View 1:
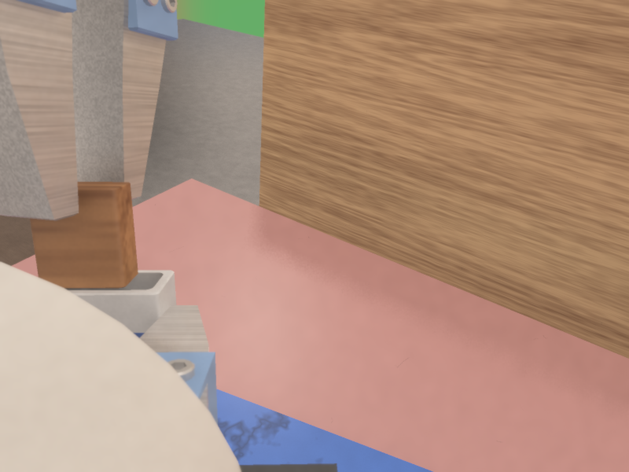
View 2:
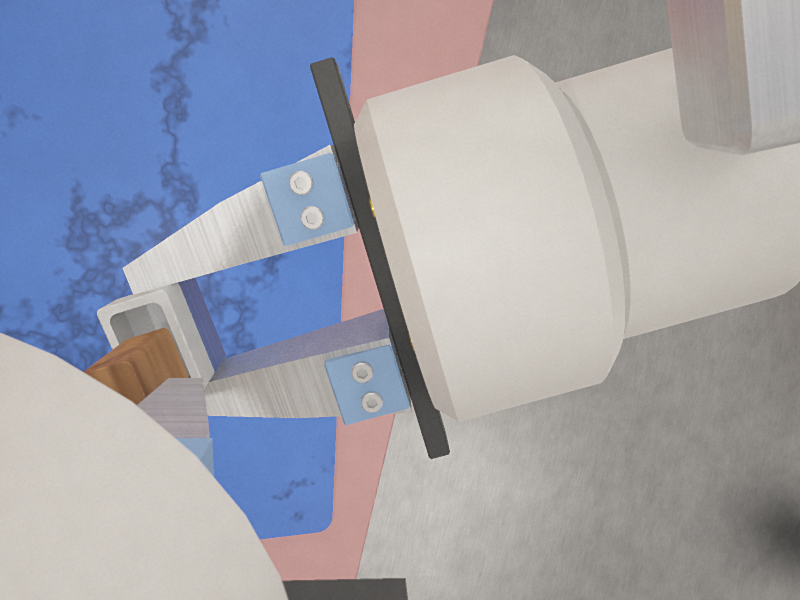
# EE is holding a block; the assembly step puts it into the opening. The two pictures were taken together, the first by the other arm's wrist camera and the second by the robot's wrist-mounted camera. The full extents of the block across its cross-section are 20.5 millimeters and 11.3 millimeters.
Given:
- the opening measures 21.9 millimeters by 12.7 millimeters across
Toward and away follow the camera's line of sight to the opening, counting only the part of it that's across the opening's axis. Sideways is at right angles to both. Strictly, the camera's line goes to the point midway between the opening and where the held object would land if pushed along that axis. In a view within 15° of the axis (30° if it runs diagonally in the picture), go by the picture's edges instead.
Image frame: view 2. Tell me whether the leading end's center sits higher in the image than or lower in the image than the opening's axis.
lower
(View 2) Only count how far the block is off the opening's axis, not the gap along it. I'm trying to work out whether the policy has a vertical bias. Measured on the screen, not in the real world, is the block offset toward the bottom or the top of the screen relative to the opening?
Bottom
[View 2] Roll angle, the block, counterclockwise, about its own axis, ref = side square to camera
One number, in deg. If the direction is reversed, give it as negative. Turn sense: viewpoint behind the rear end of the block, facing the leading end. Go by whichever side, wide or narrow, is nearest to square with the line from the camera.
-29
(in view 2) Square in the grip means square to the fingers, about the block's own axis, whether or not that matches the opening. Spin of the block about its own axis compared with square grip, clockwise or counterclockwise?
counterclockwise
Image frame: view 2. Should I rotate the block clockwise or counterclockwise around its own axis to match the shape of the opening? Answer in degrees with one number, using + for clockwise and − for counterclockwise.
0
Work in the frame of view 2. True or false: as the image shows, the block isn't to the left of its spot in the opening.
True
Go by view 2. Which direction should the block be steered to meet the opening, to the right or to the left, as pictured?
It should be steered to the left.
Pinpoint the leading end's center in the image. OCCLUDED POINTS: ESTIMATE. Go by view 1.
(91, 280)
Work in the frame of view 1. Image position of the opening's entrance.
(114, 280)
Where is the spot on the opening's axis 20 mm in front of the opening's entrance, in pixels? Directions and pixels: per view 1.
(106, 203)
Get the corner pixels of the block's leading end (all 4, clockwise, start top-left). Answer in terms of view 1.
(37, 288), (60, 272), (139, 272), (124, 288)
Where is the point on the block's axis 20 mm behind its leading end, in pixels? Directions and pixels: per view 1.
(82, 202)
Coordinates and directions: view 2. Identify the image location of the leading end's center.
(161, 372)
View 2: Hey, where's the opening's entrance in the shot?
(151, 351)
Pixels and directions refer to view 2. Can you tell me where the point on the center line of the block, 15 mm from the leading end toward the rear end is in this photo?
(138, 397)
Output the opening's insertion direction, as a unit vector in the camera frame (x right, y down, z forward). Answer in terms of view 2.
[-0.07, -0.23, 0.97]
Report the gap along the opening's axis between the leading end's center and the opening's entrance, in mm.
0 mm
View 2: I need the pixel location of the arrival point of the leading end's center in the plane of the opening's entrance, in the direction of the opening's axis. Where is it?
(161, 372)
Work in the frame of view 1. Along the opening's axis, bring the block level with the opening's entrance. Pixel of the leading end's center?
(91, 281)
